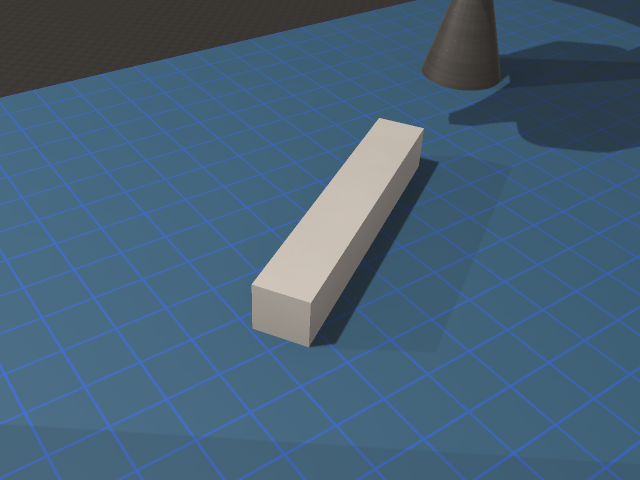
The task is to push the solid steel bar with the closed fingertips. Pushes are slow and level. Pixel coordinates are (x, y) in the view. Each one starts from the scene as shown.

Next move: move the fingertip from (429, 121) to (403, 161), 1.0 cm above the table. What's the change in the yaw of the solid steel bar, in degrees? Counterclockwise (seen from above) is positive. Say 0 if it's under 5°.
0

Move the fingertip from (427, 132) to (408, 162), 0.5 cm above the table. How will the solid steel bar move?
It slides along with almost no turn.

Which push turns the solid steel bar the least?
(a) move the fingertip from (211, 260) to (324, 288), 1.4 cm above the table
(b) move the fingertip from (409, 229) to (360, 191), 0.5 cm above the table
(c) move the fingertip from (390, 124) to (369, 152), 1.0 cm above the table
(c)

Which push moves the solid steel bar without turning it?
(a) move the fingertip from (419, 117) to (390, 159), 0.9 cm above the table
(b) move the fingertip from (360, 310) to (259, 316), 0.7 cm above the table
(a)

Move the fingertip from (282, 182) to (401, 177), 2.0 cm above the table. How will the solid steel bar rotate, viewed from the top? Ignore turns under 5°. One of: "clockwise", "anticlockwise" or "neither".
clockwise

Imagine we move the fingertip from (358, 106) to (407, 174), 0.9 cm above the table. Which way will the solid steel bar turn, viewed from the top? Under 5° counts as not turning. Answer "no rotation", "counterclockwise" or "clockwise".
clockwise

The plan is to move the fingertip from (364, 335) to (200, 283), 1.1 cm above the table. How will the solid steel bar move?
It slides, and turns clockwise by about 30° (seen from above).

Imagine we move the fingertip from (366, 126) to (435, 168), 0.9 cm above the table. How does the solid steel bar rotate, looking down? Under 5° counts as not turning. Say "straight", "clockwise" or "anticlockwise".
clockwise

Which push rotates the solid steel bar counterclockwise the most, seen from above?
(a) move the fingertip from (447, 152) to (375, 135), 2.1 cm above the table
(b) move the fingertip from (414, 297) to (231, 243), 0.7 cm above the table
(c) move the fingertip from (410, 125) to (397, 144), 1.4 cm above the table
(a)
